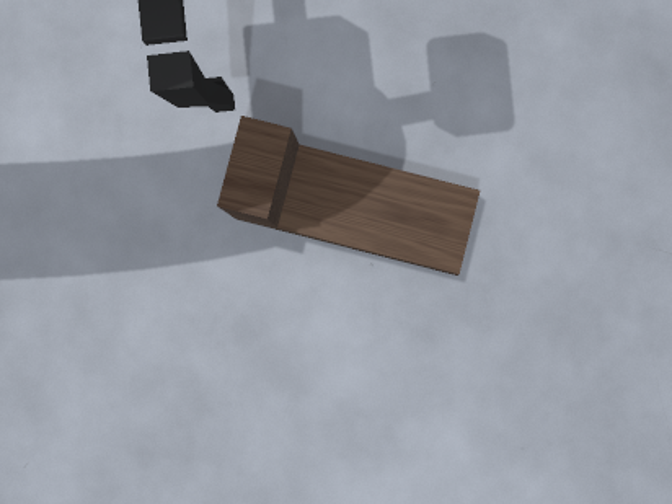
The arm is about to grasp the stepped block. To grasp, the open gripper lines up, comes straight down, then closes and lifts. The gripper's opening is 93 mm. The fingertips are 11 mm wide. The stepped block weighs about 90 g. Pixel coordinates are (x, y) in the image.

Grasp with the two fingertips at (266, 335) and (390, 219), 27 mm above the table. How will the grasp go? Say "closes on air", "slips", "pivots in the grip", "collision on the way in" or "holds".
closes on air
